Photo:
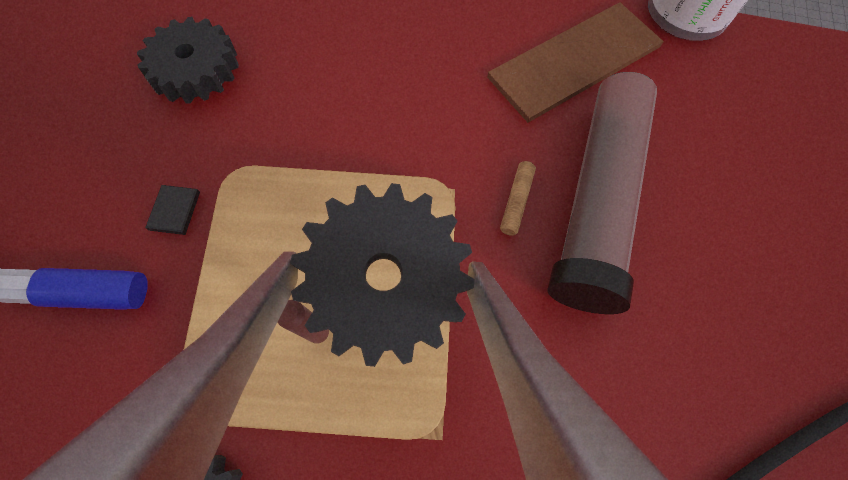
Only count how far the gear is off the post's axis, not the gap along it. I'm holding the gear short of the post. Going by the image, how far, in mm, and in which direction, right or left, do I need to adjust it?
26.5 mm, left

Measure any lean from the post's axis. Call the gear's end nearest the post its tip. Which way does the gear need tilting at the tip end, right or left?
Right

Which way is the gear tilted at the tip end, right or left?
Left

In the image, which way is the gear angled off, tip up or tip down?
Tip up

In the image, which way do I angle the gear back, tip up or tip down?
Tip down

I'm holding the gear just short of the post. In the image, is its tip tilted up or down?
Up

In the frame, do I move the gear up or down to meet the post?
down
